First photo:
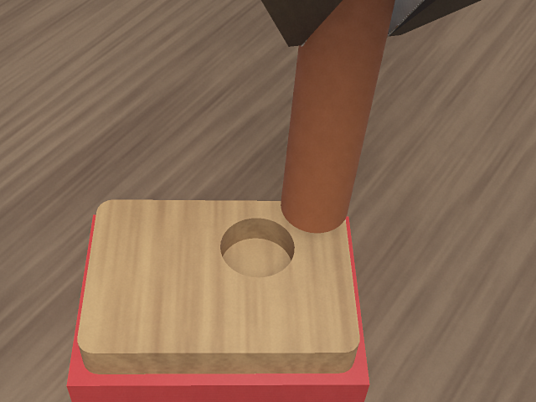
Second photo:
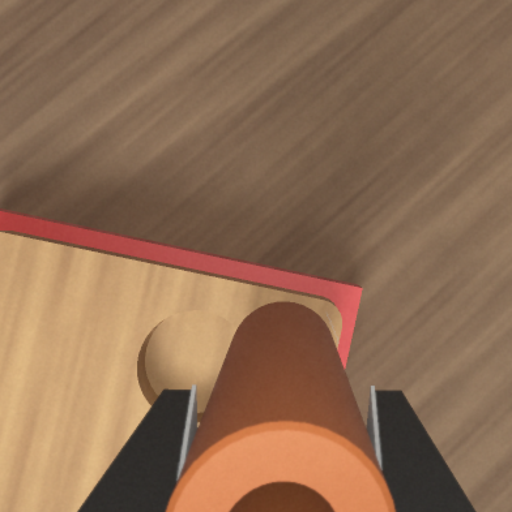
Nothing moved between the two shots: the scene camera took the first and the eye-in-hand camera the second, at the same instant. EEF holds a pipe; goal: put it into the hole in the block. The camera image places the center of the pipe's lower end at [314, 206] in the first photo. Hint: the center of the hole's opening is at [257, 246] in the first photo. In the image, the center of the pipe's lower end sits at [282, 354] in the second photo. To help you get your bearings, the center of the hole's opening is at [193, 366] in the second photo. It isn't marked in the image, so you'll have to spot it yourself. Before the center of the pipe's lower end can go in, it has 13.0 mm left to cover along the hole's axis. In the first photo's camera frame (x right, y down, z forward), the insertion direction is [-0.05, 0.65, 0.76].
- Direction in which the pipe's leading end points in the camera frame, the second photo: [-0.11, 0.07, 0.99]
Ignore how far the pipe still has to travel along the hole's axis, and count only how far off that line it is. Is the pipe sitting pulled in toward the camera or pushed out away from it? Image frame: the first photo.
Pushed out away from the camera, 11.5 mm.
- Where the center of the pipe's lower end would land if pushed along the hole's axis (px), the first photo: [311, 228]
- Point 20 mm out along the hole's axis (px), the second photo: [184, 379]
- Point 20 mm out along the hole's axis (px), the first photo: [259, 212]
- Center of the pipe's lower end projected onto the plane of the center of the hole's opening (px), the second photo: [283, 347]
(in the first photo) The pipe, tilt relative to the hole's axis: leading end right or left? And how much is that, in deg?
1° left
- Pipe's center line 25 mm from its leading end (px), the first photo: [322, 160]
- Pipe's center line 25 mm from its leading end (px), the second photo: [282, 373]
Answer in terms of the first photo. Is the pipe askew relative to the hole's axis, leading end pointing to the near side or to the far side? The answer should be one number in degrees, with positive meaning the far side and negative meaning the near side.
1
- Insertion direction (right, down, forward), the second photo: [-0.11, 0.10, 0.99]
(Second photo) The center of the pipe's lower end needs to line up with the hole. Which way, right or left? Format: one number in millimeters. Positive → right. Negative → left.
-22.1
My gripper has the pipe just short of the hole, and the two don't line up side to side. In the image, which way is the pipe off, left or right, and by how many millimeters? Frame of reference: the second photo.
Right, 22.1 mm
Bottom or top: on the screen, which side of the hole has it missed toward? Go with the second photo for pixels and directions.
top
